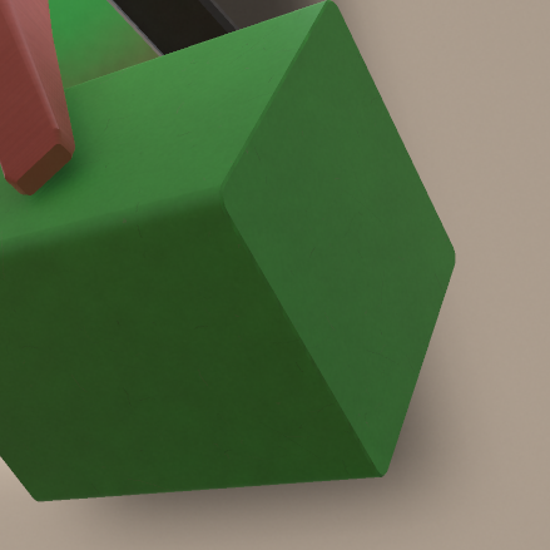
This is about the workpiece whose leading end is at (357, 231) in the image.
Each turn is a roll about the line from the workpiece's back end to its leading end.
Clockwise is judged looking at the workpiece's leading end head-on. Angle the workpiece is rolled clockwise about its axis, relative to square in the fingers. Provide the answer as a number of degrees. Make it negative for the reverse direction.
6.5
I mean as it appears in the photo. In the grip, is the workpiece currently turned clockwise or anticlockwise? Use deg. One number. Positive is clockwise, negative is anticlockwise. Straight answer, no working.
6.5
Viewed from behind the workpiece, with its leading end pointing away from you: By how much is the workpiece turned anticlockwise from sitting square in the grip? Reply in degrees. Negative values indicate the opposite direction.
6.5
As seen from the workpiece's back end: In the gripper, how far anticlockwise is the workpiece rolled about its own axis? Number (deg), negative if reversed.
6.5
